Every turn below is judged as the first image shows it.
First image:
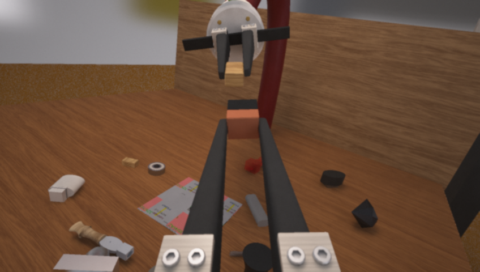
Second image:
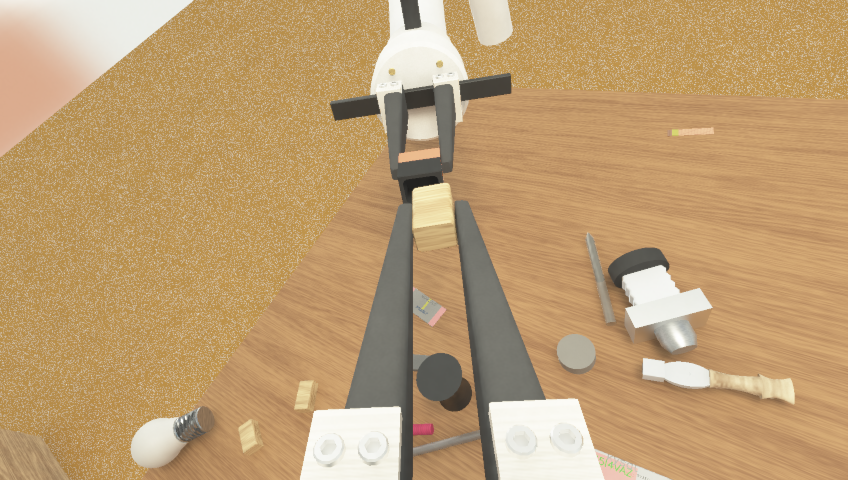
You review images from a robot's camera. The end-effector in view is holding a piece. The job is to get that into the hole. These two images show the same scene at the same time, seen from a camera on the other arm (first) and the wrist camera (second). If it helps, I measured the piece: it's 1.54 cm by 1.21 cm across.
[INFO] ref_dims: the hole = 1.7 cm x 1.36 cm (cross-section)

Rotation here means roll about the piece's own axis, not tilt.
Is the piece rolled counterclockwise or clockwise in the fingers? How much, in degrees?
Clockwise, 7.9°
